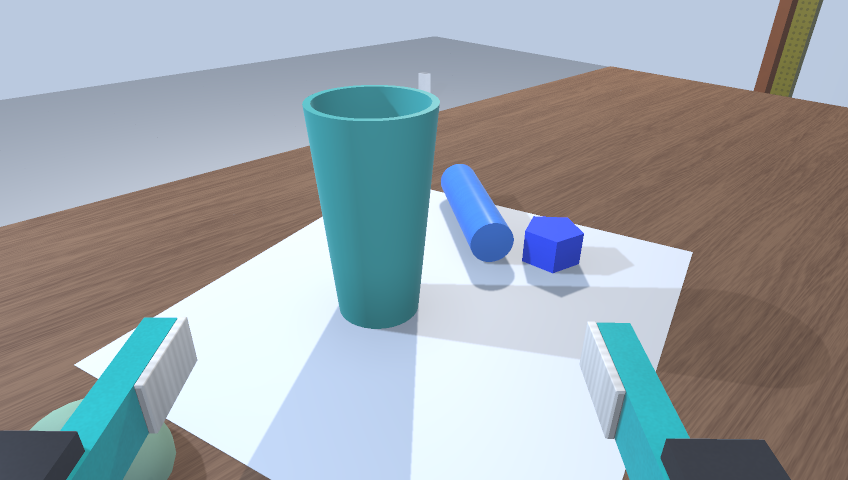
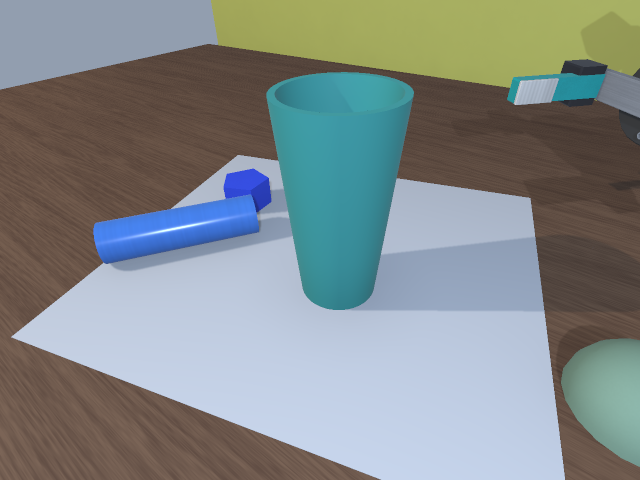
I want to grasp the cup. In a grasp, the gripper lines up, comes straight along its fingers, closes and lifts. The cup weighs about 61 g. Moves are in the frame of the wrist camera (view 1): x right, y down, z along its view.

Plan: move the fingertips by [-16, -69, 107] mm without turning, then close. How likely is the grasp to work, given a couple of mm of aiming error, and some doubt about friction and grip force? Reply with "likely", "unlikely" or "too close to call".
likely

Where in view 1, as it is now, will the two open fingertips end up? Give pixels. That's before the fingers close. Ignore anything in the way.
[254, 150] and [483, 153]
